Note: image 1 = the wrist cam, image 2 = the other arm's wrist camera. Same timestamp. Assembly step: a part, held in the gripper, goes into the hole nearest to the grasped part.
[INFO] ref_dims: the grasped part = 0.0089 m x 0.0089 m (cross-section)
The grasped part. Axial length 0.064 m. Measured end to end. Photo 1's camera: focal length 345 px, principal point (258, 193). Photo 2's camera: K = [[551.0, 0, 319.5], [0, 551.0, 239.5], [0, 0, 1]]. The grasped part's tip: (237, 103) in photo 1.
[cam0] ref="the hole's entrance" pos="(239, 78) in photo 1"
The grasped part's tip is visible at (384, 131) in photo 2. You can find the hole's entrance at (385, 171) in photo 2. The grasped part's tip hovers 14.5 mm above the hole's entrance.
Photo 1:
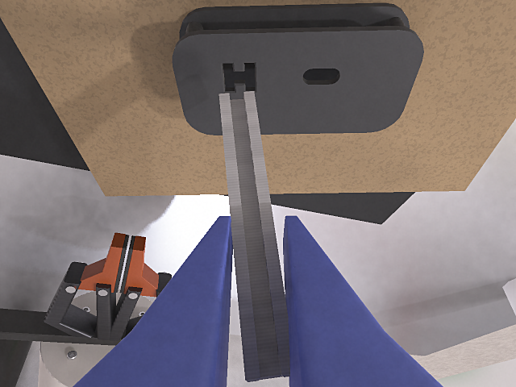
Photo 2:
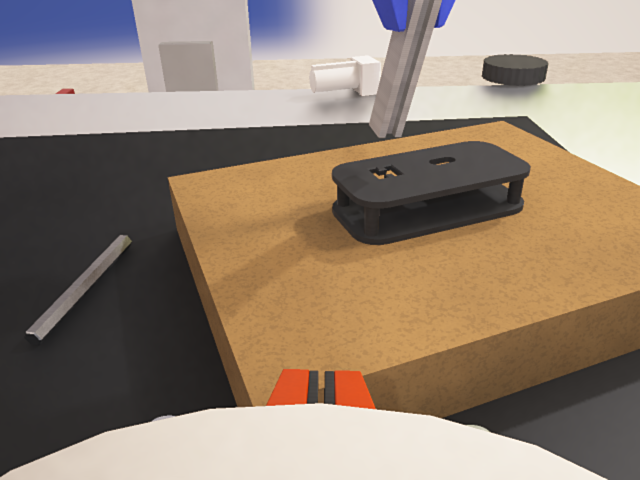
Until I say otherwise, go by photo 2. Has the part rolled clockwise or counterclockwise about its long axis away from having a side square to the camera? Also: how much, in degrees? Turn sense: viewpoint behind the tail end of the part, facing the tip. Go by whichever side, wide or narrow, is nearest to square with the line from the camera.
counterclockwise, 32.1°
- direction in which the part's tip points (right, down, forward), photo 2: [-0.16, 0.75, 0.64]
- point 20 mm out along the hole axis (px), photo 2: (387, 118)
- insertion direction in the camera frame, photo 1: [0.00, -0.78, 0.63]
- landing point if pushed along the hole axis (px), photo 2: (383, 169)
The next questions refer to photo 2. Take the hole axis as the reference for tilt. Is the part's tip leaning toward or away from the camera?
It's leaning away from the camera.
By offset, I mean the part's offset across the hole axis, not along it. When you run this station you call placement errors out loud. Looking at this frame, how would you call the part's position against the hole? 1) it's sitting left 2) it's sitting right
1
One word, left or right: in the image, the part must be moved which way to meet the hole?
right
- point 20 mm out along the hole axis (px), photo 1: (236, 122)
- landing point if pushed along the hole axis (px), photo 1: (238, 72)
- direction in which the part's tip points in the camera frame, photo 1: [-0.12, -0.89, 0.44]
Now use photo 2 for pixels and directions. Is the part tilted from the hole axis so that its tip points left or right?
left
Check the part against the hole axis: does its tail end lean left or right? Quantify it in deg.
right, 11.8°
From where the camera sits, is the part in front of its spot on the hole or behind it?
behind
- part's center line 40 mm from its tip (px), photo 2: (415, 18)
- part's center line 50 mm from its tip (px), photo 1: (260, 297)
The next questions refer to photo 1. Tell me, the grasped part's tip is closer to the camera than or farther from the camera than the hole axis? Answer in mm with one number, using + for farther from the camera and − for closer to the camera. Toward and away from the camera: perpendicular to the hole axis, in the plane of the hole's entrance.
-1.9
